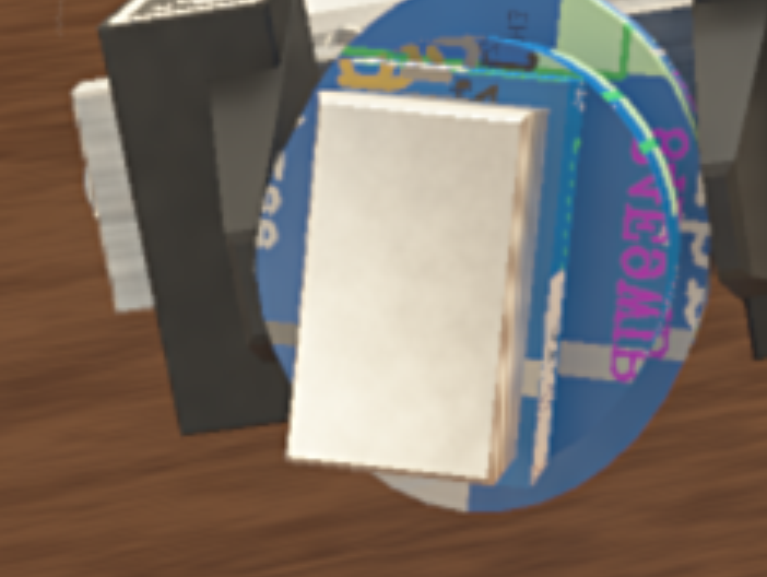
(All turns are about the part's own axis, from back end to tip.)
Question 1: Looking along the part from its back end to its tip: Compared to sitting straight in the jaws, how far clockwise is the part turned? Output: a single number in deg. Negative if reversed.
-14

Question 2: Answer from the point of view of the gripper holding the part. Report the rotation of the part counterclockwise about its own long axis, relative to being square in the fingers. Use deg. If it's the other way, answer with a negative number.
14

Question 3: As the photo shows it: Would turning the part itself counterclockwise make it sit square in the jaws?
yes
